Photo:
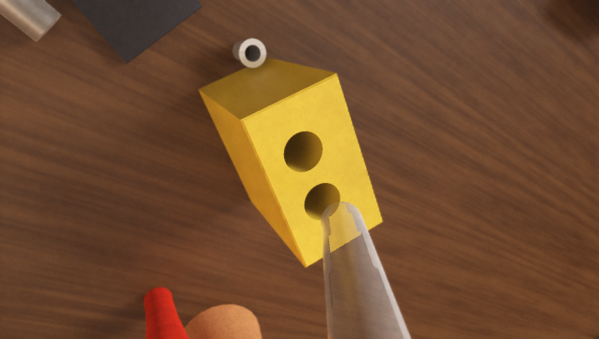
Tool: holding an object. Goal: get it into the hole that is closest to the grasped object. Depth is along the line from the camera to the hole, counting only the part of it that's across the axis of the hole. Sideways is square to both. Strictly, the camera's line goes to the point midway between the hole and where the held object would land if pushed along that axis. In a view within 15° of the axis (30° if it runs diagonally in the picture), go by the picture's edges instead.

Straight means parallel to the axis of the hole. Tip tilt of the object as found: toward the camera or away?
As found, the tip is tilted 24° away from the camera.

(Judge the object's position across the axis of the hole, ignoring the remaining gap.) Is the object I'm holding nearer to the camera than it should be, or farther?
It's nearer than it should be.

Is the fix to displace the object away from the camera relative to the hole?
Yes

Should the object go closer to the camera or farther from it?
Farther
